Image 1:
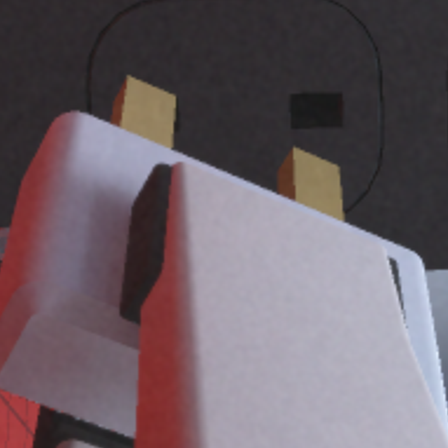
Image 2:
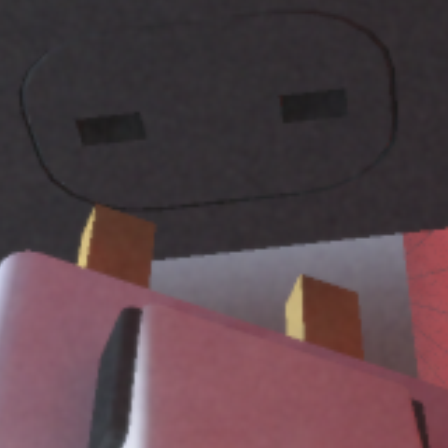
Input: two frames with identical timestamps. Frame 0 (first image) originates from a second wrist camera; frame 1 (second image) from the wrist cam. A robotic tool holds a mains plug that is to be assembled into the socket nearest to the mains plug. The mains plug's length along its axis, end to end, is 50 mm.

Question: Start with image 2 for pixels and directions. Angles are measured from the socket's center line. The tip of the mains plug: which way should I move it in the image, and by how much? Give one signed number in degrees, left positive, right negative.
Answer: 2.7°
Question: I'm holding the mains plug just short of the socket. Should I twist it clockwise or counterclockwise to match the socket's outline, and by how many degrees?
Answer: Counterclockwise, 29.1 degrees.
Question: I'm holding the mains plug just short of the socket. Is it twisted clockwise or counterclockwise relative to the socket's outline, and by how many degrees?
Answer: Clockwise, 29.1 degrees.
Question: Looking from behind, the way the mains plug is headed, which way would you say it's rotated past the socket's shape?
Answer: Clockwise.
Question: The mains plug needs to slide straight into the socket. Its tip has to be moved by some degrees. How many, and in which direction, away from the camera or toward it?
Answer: 23.9 degrees, toward the camera.
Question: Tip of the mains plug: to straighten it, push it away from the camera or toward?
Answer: Toward
